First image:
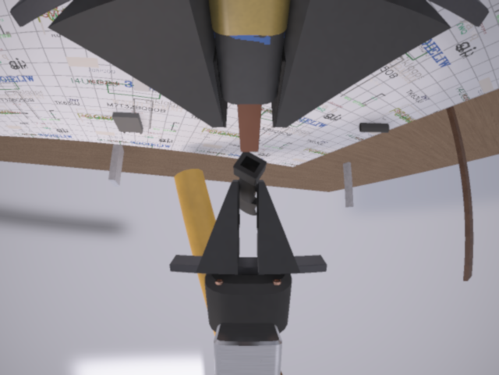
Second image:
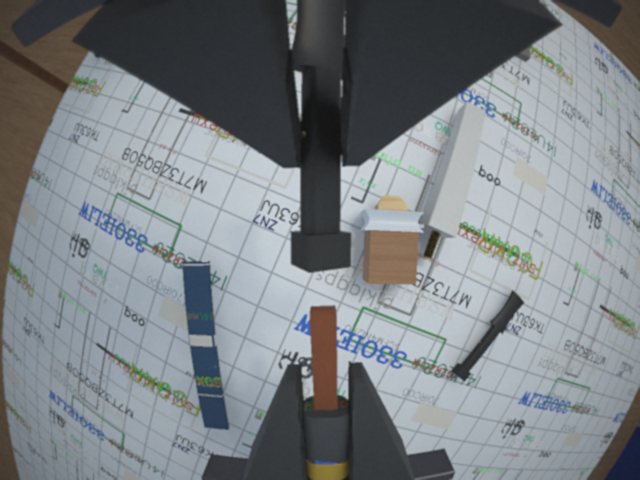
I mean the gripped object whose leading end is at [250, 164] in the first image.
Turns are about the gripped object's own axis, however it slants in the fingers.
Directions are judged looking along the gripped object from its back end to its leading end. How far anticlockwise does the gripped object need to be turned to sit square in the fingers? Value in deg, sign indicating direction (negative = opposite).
-31
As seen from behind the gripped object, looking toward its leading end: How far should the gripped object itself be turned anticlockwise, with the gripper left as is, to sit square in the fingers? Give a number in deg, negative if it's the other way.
-31
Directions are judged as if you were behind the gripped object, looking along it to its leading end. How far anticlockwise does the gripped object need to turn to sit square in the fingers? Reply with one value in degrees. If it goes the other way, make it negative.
-31
